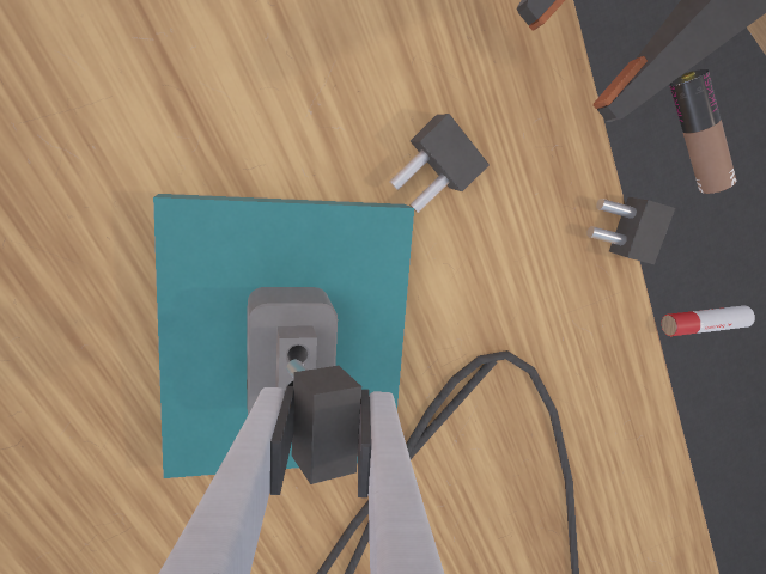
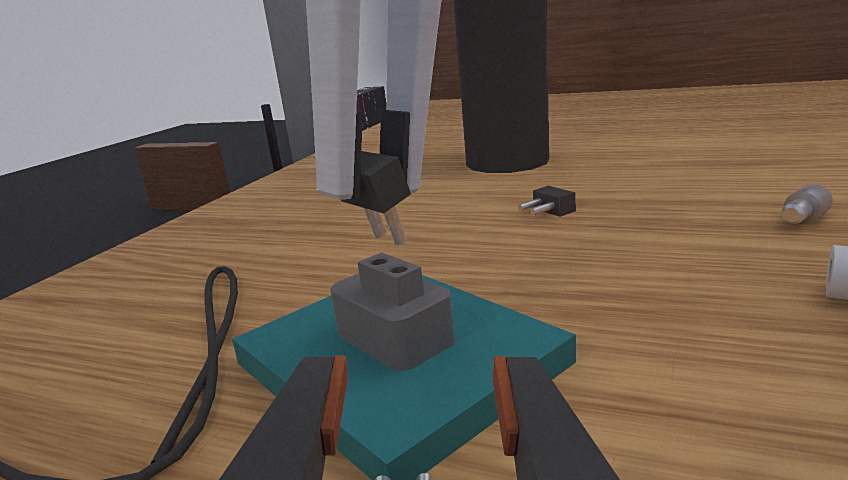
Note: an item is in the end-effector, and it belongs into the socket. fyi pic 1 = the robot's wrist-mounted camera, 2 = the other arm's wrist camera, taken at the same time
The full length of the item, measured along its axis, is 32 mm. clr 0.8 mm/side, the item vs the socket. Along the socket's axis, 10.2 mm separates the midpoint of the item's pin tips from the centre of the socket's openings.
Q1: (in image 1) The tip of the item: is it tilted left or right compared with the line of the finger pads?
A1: Left
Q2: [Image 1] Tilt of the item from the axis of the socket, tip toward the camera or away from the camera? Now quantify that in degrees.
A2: Toward, 3°
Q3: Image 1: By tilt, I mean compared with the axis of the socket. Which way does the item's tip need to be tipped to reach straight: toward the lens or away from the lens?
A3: Away from the lens, by 3°.
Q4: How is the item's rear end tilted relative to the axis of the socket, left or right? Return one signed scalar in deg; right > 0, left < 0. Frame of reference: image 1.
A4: 14
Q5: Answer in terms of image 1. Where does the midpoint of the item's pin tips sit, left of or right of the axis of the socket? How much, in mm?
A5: Left, 1.9 mm
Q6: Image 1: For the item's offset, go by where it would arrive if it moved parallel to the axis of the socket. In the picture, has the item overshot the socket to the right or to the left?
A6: It has overshot to the left.
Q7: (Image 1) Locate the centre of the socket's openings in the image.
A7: [297, 373]
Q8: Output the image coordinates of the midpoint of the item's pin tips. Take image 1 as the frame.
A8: [293, 385]
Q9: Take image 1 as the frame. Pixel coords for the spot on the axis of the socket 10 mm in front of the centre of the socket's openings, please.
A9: [300, 386]
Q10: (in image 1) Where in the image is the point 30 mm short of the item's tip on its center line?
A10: [334, 433]
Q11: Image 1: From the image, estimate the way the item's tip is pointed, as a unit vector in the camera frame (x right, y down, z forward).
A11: [-0.48, -0.26, 0.84]
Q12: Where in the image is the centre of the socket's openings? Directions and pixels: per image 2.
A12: [388, 264]
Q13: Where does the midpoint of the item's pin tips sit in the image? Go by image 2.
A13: [390, 237]
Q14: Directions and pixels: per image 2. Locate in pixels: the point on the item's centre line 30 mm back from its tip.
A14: [362, 165]
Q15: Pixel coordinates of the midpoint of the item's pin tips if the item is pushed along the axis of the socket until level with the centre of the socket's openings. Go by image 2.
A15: [393, 263]
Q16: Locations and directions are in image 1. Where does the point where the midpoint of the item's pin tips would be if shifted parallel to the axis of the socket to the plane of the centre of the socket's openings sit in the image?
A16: [290, 371]
